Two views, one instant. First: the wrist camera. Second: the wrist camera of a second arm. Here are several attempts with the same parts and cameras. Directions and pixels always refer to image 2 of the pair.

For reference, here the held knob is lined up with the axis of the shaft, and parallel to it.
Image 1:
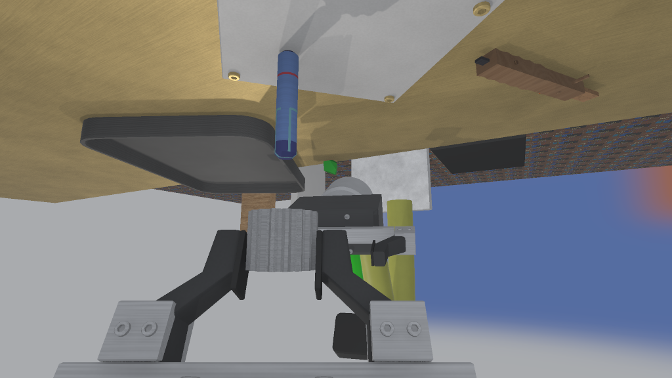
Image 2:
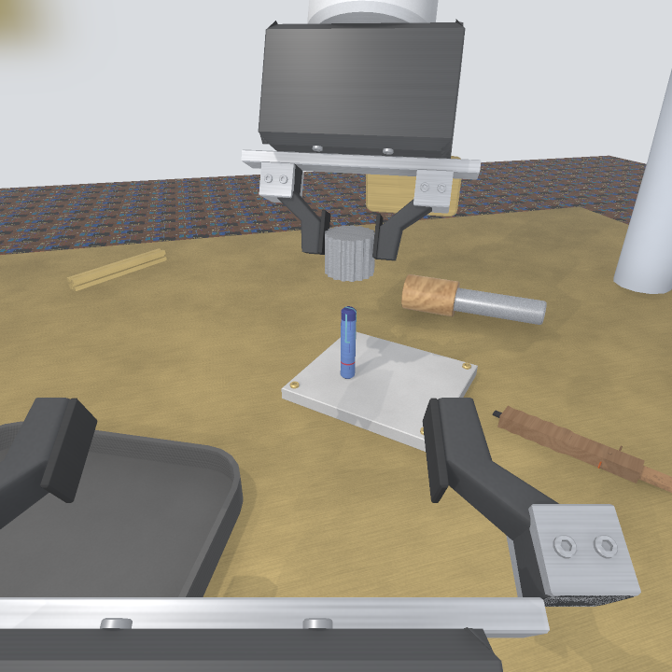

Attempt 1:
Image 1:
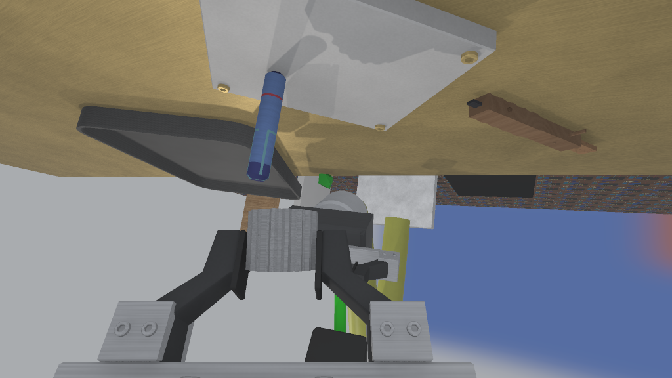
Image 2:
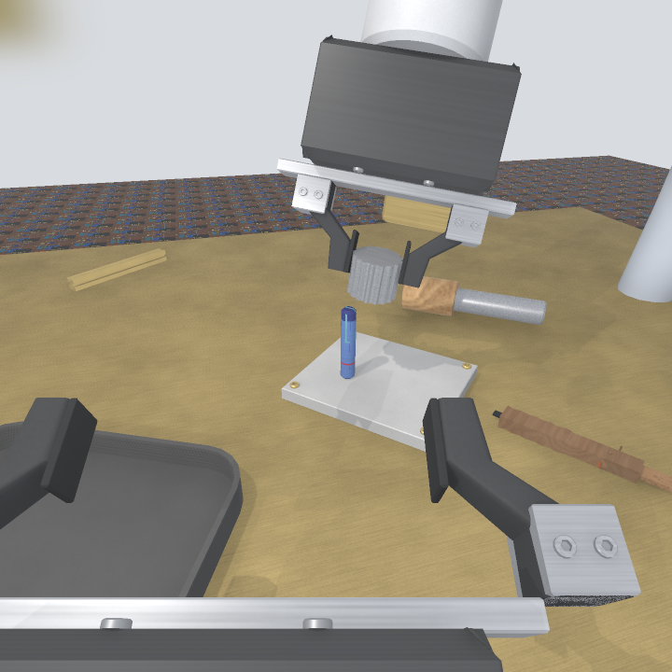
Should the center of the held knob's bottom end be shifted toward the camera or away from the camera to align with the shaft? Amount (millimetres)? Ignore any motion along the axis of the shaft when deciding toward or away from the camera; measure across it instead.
3 mm away
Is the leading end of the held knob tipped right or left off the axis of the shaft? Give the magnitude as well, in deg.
7° left
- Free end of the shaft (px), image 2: (348, 308)
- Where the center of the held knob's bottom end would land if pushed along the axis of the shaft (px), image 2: (370, 311)
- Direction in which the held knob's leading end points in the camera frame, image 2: [-0.13, 0.84, 0.53]

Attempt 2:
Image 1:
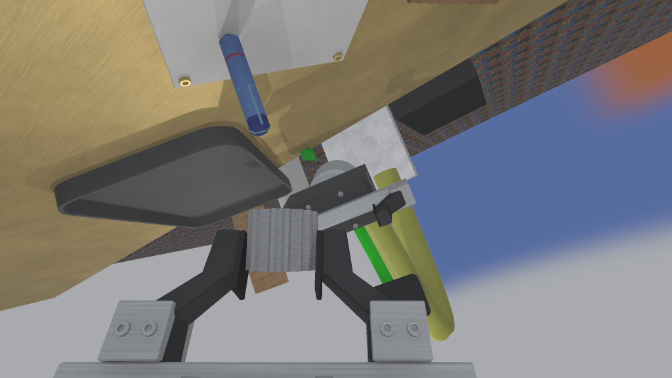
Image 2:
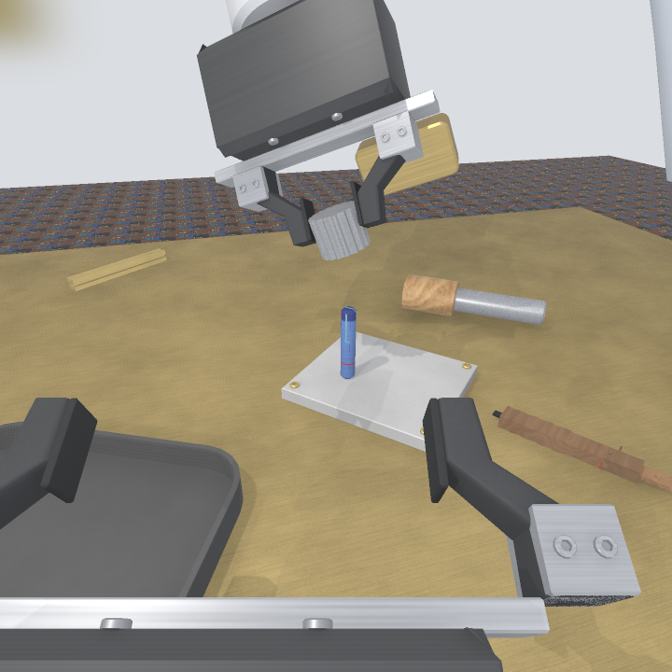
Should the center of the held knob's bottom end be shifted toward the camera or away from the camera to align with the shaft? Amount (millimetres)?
0 mm
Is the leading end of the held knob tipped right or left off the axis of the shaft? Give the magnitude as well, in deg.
20° right
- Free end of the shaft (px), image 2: (348, 308)
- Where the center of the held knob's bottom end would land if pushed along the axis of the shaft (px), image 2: (345, 308)
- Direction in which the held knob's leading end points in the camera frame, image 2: [0.34, 0.85, 0.40]

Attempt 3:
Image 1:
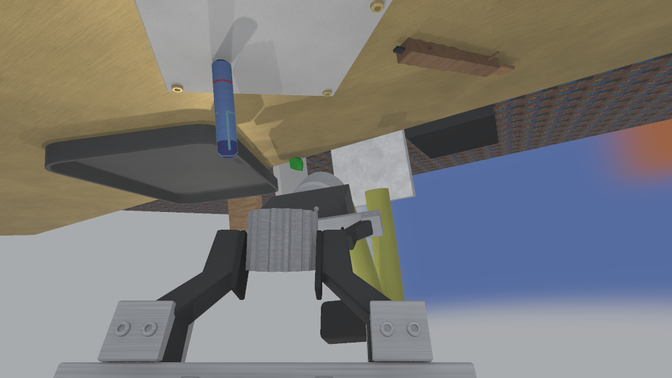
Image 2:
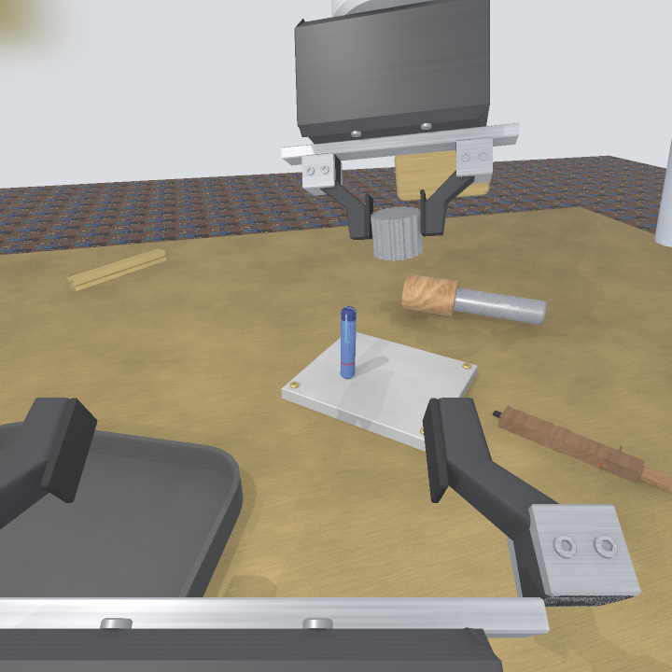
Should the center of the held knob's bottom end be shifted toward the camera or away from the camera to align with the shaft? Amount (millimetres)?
11 mm toward
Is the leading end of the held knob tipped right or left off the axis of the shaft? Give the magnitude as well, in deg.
7° right
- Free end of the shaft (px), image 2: (348, 308)
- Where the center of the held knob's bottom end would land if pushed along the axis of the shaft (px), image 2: (394, 301)
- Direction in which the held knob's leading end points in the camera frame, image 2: [0.12, 0.88, 0.46]

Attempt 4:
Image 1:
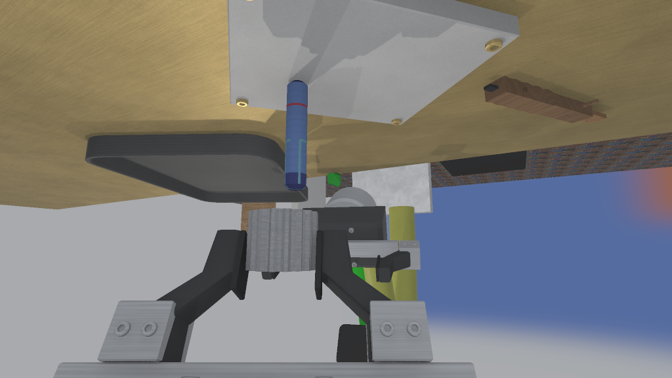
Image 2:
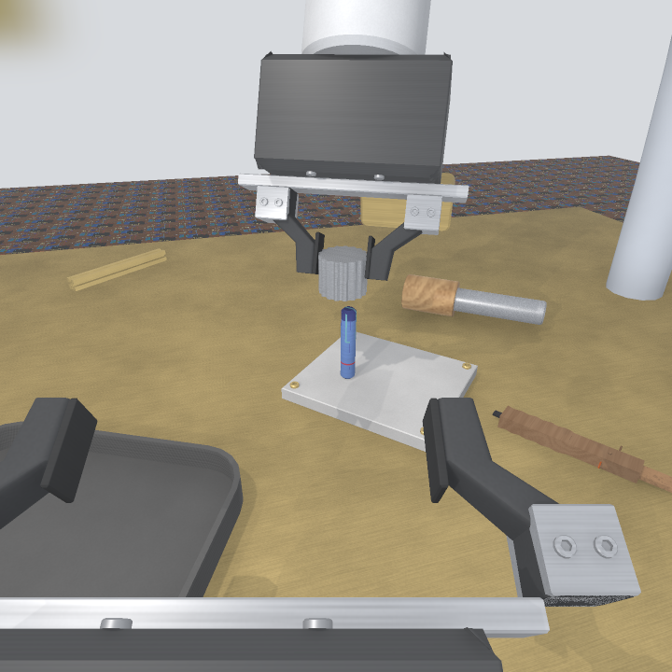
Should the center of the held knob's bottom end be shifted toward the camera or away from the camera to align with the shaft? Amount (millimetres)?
3 mm toward
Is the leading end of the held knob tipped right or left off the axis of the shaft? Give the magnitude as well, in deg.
0°
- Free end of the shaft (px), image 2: (348, 308)
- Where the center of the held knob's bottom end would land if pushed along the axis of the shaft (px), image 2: (342, 306)
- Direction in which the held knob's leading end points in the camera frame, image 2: [0.00, 0.87, 0.49]
